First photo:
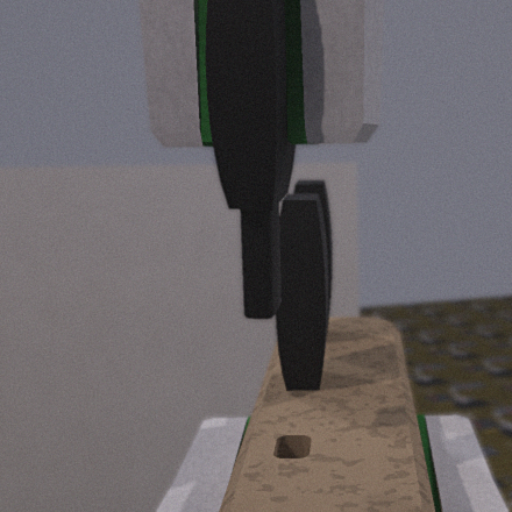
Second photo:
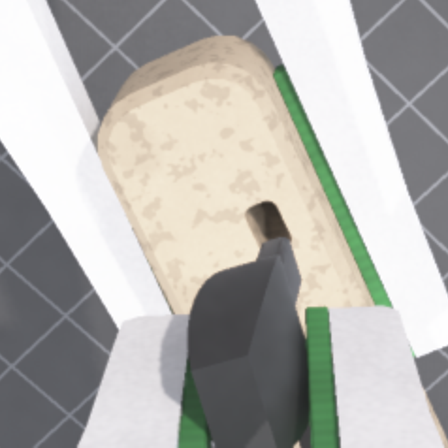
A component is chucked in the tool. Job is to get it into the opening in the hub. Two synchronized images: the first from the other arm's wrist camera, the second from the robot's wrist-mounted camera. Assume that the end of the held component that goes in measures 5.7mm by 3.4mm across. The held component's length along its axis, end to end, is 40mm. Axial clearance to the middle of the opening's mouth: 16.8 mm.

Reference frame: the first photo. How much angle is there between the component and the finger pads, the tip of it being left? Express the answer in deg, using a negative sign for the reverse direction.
5

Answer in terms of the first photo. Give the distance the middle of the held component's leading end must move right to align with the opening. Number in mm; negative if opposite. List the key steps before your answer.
Tip at [263, 310], opening at [292, 446]
Gap along the axis ≈ 16.8 mm
Pushed straight in, it lands at [266, 451]
Its miss has a component of 26.1 px left
Scale that way ≈ 8.65 px/mm
Offset = 26.1 / 8.65 = 3.0 mm
So: 3.0

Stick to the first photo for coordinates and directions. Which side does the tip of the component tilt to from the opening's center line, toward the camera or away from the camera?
away

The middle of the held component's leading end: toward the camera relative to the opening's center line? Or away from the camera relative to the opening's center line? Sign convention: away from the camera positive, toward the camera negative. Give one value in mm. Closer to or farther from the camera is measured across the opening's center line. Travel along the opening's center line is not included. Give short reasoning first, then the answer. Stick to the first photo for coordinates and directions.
The first photo: tip at [263, 310], opening at [292, 446]
The second photo: tip at [281, 263], opening at [268, 227]
Let g be the gap along the axis, d the offset away from the first photo's camera, and s the offset to the right in the first photo
s ≈ -3.0 mm
In the first photo it looks 14.9 mm out along the axis: 0.92 g + 0.4 d + 0.01 s = 14.9
In the second photo it looks 3.6 mm out along the axis: 0.37 g + 0.76 d + 0.54 s = 3.6
Solving: g = 16.8 mm, d = -1.3 mm
So: -1.3

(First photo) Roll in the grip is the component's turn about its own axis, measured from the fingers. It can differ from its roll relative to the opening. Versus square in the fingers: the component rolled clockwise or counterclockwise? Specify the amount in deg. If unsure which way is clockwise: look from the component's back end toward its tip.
counterclockwise, 15 deg
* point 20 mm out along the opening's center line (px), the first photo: [289, 279]
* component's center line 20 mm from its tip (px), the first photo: [257, 133]
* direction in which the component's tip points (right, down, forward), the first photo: [0.00, 0.96, 0.26]
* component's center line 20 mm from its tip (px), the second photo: [261, 327]
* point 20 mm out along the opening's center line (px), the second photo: [261, 298]
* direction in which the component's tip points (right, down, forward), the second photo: [0.08, -0.07, 0.99]
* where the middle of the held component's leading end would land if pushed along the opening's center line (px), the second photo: [285, 207]

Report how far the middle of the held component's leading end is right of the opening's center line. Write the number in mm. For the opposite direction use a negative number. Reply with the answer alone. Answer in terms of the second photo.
1.8

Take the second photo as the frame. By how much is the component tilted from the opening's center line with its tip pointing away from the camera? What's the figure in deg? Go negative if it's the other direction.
6

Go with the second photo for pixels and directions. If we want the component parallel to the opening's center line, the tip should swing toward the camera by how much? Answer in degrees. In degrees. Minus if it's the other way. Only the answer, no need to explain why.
6
